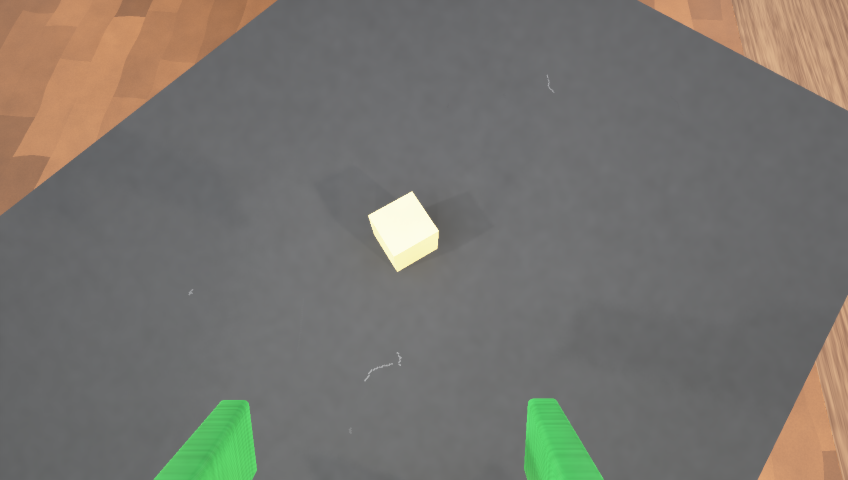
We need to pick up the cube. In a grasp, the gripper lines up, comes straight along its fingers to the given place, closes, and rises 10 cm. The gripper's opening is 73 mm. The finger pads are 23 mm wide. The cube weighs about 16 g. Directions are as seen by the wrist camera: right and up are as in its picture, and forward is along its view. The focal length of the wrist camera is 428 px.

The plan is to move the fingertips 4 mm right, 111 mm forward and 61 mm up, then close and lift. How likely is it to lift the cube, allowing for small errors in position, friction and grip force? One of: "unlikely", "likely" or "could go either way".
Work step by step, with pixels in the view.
Open fingertips: (344, 224) and (483, 223)
Their height above the table: 20 mm
Way in: clear.
The fingers overlap it by 16 mm from their tips.
Width at the pads: 35 mm
Once gripped, the pads press on it head-on.
Weight: about 16 g
Center of mass: (404, 232)
The pads can hold that.
Answer: likely
